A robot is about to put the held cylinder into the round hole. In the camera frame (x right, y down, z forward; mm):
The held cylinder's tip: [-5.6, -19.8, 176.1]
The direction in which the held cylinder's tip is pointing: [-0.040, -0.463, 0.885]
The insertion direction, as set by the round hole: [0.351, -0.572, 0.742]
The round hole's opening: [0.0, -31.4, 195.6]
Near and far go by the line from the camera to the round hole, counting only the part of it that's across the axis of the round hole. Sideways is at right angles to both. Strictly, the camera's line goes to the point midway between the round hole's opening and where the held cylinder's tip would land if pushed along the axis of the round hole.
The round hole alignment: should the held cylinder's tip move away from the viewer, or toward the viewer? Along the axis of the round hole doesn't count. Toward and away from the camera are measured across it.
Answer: Away

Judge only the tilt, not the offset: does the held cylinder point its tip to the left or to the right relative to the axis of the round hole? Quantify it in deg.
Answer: 13 degrees left

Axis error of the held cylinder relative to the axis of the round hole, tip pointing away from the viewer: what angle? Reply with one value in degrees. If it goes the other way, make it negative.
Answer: 21

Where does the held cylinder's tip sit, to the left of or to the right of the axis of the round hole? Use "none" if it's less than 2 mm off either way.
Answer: none
